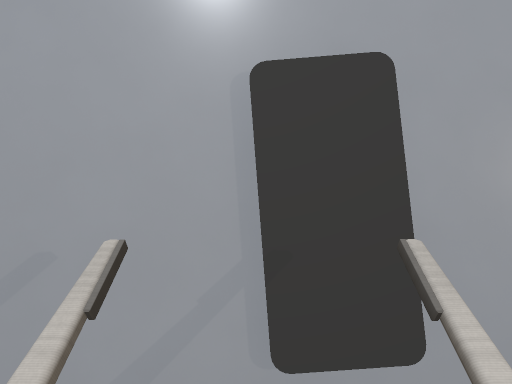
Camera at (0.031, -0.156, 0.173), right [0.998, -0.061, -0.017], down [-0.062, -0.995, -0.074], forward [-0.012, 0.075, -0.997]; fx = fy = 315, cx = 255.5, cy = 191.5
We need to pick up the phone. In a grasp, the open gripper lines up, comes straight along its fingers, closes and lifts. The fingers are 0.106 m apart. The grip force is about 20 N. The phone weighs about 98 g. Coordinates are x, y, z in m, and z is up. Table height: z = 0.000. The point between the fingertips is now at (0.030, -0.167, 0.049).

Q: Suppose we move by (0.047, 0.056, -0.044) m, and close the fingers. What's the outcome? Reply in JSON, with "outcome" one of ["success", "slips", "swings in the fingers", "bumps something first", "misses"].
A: {"outcome": "success"}

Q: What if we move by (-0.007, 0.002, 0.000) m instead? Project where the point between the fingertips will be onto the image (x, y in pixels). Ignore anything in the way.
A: (243, 240)

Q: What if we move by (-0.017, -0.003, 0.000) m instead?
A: (219, 253)

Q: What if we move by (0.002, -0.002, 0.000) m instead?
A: (267, 247)

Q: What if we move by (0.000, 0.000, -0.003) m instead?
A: (261, 242)
